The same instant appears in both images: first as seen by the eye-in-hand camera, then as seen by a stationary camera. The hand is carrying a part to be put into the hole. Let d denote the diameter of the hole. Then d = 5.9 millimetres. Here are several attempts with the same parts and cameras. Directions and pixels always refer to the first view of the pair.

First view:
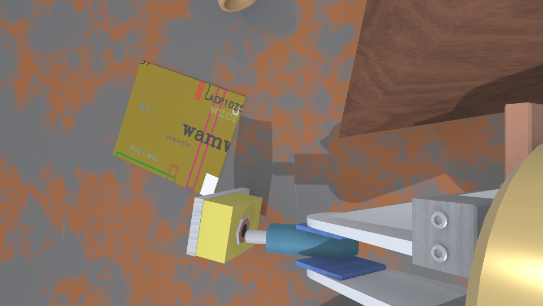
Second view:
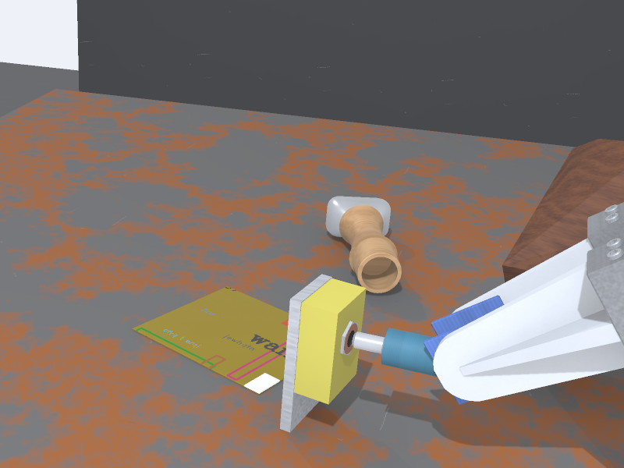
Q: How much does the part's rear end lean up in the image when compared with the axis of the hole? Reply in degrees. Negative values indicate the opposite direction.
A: +9

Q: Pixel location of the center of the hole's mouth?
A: (244, 230)

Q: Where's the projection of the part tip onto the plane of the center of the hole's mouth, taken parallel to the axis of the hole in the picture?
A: (242, 235)

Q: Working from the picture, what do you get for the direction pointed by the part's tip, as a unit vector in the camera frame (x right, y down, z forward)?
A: [-0.95, 0.00, 0.32]

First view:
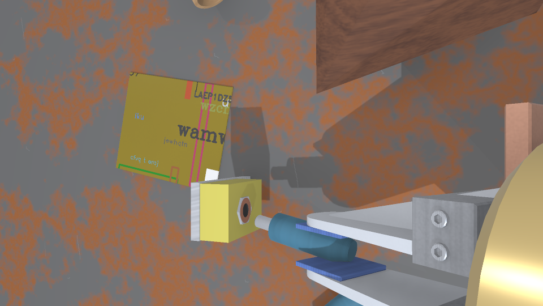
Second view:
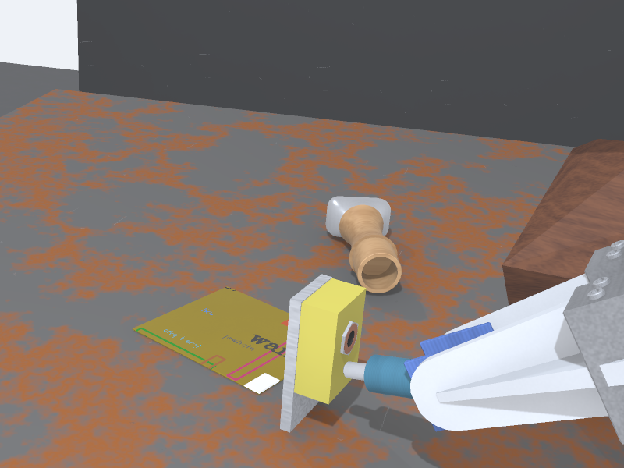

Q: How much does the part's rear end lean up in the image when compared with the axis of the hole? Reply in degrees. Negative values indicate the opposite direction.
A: -11

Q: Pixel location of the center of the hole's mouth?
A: (245, 210)

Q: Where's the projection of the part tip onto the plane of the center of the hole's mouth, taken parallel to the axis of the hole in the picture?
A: (253, 220)

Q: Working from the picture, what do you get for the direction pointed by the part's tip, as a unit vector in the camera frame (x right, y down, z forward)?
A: [-0.79, -0.15, 0.59]

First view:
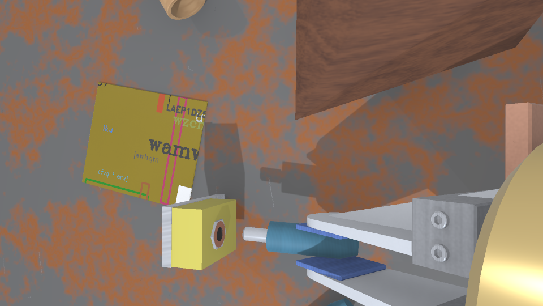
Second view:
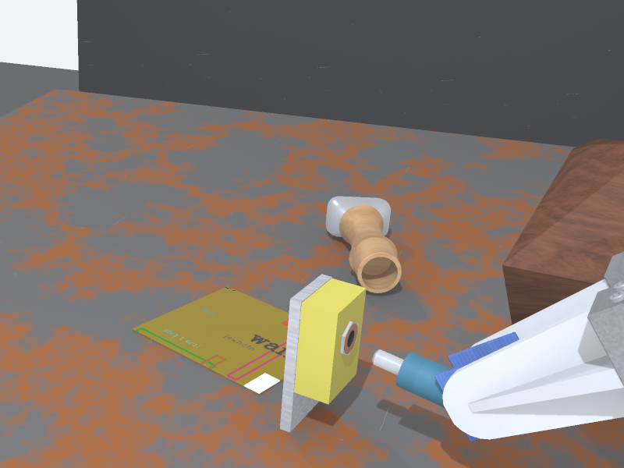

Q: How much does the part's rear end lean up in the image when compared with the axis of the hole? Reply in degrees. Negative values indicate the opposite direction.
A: -1

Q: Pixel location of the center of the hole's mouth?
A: (219, 234)

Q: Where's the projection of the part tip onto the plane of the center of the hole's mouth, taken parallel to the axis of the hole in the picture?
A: (223, 231)

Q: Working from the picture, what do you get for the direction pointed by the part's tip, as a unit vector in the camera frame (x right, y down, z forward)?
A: [-0.98, -0.06, 0.20]

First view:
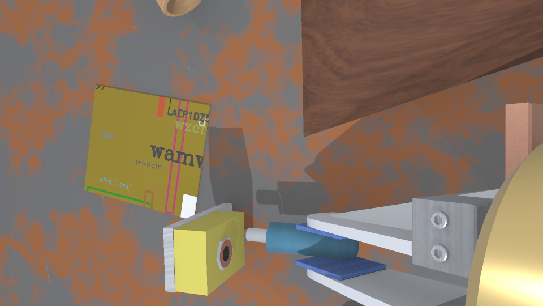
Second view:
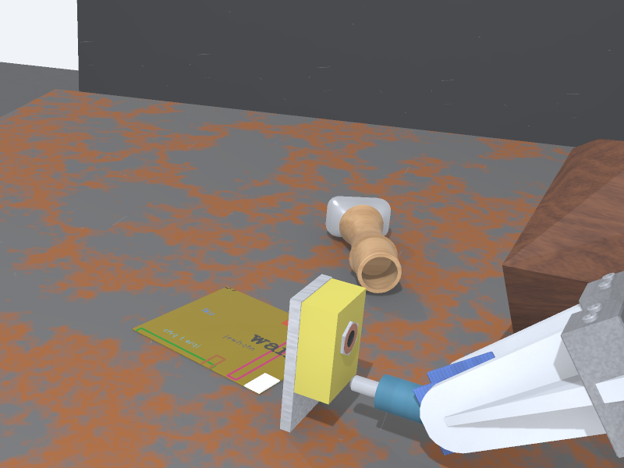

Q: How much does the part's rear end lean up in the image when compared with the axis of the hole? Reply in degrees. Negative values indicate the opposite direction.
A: -1

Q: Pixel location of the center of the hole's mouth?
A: (226, 253)

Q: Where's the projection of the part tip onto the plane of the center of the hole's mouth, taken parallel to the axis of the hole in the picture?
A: (244, 233)

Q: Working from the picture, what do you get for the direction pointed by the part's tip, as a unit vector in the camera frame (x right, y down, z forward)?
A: [-0.94, -0.02, 0.35]
